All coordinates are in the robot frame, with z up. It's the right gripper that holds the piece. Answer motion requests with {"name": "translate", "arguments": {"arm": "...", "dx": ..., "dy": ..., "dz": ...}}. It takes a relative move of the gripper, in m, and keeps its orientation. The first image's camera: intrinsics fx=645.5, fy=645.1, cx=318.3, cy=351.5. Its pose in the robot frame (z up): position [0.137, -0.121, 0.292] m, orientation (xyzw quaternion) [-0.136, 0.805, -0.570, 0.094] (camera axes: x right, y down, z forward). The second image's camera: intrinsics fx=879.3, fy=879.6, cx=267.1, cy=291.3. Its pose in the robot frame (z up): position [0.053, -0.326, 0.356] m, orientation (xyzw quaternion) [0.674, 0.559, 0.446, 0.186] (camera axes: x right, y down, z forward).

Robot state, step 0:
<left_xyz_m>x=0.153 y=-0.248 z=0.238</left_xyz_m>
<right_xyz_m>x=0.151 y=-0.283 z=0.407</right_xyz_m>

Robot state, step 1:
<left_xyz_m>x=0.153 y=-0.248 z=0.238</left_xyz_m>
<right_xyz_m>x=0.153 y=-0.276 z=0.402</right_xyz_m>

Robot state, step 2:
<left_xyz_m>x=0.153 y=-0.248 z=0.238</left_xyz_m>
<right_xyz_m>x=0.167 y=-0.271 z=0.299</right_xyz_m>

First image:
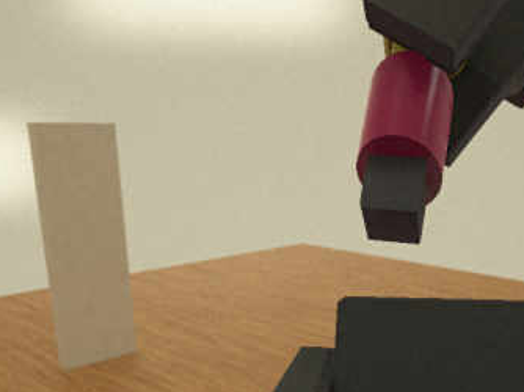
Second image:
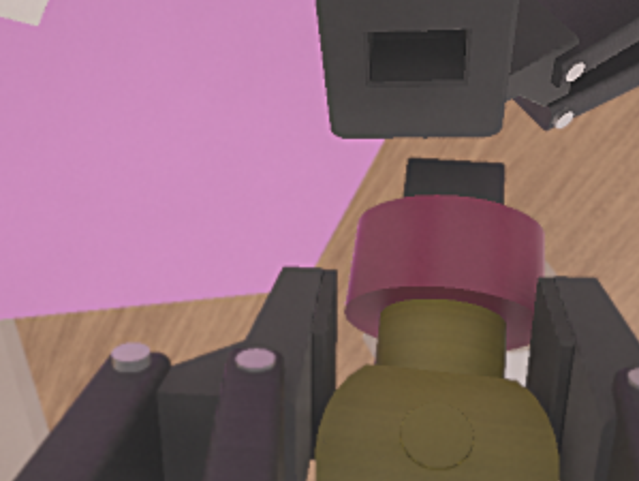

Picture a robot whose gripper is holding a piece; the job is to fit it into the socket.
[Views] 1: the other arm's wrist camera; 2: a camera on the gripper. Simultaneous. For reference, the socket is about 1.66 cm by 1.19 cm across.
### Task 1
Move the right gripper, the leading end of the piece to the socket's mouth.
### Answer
{"name": "translate", "arguments": {"arm": "right", "dx": -0.013, "dy": 0.000, "dz": -0.018}}
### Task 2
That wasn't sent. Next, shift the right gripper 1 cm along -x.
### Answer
{"name": "translate", "arguments": {"arm": "right", "dx": -0.010, "dy": 0.000, "dz": 0.000}}
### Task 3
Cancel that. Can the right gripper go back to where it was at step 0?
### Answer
{"name": "translate", "arguments": {"arm": "right", "dx": -0.016, "dy": -0.012, "dz": 0.108}}
